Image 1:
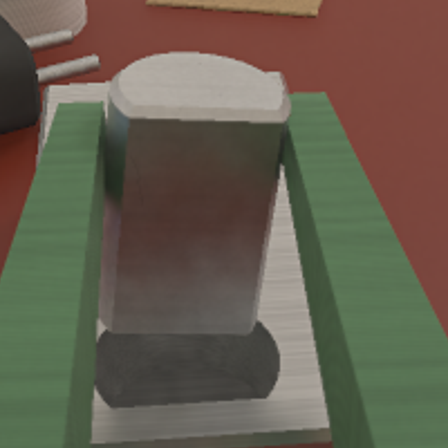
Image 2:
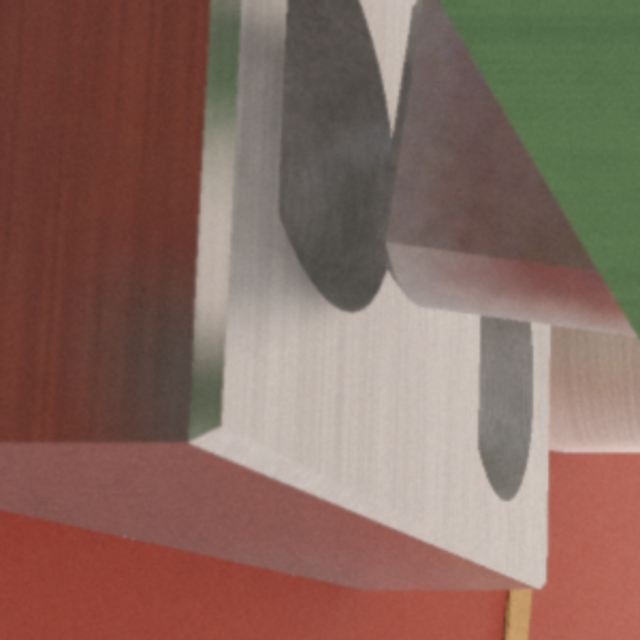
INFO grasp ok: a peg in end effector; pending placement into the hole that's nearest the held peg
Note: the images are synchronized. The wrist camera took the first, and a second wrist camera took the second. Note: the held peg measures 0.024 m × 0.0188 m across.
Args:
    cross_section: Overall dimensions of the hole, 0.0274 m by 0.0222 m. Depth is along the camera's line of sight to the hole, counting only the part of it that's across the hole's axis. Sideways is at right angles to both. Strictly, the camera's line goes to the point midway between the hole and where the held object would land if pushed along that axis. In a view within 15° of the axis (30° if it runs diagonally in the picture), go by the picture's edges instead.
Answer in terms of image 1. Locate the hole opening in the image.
[184, 359]
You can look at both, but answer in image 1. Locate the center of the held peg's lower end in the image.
[175, 309]
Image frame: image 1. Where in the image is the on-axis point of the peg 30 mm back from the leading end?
[195, 131]
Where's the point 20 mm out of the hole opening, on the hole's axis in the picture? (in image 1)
[180, 247]
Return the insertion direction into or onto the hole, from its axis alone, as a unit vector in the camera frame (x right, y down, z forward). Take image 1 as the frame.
[0.05, 0.88, 0.48]
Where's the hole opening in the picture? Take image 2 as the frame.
[334, 127]
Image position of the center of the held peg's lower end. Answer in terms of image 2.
[416, 156]
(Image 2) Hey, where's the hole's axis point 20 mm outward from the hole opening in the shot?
[597, 127]
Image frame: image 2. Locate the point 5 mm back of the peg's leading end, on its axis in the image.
[476, 164]
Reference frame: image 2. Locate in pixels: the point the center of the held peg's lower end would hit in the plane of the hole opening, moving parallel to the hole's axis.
[363, 156]
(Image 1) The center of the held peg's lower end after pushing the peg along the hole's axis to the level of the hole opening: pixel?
[176, 331]
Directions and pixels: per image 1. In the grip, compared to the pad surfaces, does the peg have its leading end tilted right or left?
left
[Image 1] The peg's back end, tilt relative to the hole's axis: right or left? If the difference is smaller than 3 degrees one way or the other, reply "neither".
right
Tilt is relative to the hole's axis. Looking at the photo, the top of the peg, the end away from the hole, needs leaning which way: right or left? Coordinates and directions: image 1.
left
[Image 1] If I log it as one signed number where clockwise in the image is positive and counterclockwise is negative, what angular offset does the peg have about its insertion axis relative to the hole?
-2°
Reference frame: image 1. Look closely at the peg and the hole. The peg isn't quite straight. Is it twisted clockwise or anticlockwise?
anticlockwise
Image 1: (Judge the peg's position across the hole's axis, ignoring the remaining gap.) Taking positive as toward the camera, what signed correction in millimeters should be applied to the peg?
+5.9 mm
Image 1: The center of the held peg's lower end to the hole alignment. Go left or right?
right
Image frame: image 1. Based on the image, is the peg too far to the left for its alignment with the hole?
Yes
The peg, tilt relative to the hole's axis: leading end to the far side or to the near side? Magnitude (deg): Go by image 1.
near side, 2 degrees
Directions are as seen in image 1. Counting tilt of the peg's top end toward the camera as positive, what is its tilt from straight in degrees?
-2°
